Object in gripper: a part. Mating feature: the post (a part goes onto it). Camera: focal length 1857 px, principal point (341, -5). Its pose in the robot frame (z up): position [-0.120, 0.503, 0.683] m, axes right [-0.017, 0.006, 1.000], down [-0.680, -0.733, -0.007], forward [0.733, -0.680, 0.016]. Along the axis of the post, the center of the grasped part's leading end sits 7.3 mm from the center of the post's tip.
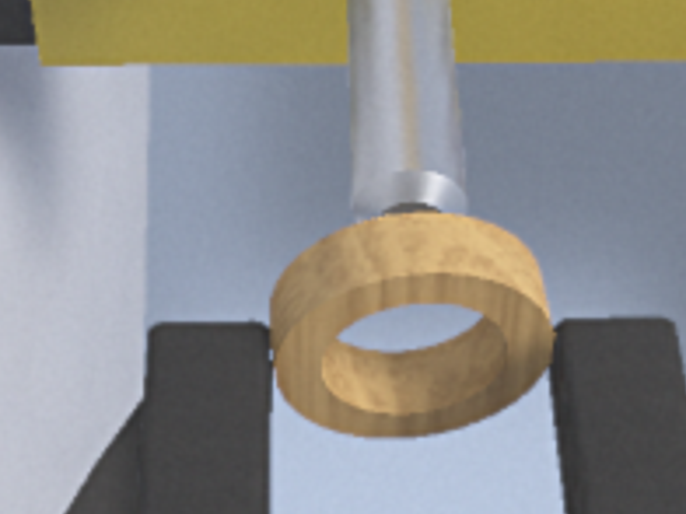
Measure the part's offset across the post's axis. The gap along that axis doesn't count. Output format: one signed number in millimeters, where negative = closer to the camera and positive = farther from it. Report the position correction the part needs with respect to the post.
0.9
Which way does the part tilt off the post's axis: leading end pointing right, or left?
Left
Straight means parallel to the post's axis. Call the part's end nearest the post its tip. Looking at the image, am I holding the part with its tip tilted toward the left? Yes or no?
Yes
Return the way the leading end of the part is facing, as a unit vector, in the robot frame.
[1.00, 0.02, -0.09]
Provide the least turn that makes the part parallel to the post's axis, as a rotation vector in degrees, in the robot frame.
[0, -5, -1]
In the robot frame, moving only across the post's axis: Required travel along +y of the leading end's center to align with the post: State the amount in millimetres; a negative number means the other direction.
-0.8
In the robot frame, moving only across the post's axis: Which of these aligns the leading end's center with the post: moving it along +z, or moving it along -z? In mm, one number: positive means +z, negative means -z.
0.8
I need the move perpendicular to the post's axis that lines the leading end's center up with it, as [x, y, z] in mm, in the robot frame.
[0.0, -0.8, 0.8]
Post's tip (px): (411, 225)
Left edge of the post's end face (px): (375, 227)
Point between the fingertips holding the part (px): (411, 346)
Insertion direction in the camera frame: [-0.02, -0.68, 0.73]
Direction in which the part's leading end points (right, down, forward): [-0.10, -0.69, 0.71]
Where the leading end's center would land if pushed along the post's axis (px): (401, 218)
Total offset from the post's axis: 1.1 mm
